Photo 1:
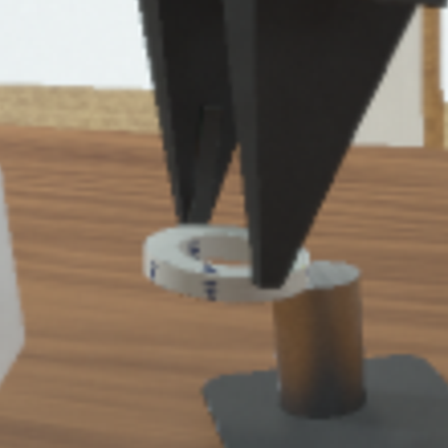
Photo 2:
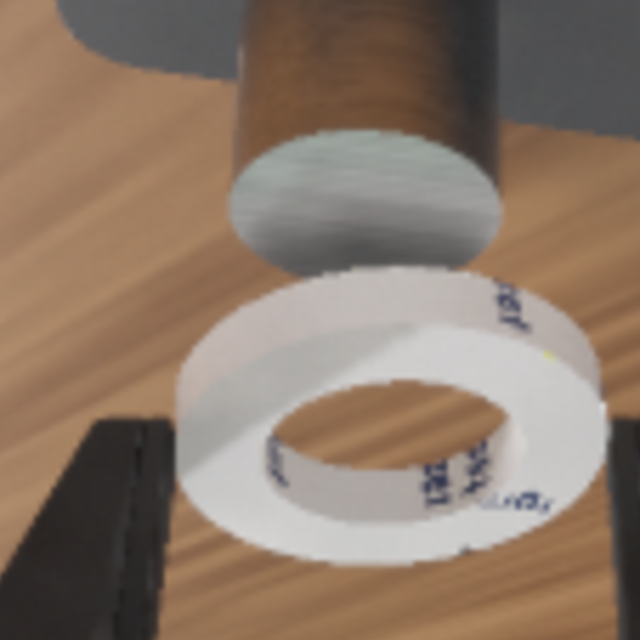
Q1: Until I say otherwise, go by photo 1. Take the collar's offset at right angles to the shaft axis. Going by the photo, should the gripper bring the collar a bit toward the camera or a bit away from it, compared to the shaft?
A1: A bit away from the camera, 8 mm.
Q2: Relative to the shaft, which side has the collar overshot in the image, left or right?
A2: Left
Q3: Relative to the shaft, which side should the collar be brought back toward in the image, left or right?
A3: Right
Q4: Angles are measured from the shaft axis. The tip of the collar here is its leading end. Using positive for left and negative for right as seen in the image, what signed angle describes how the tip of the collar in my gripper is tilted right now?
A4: 8°
